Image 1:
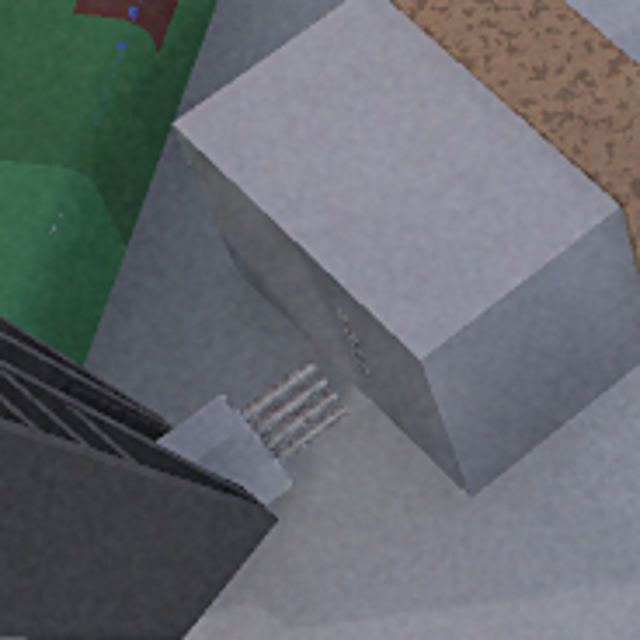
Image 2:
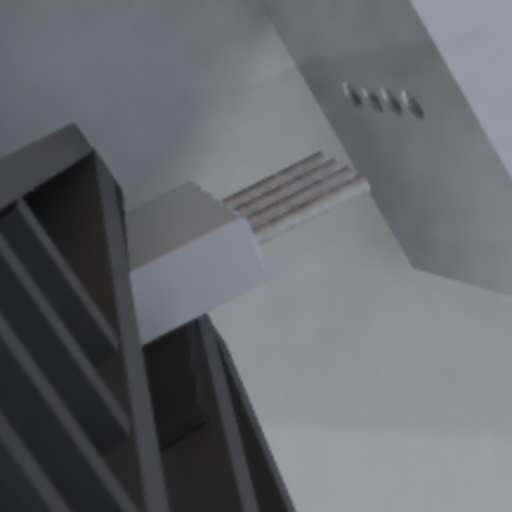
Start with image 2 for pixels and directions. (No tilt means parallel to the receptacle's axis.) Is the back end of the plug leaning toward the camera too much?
No
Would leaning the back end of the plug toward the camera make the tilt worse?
No
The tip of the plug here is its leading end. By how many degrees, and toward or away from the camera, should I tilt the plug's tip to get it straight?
6 degrees, away from the camera.
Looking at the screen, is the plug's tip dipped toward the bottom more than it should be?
Yes
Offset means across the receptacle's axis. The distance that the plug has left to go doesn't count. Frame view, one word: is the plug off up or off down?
down
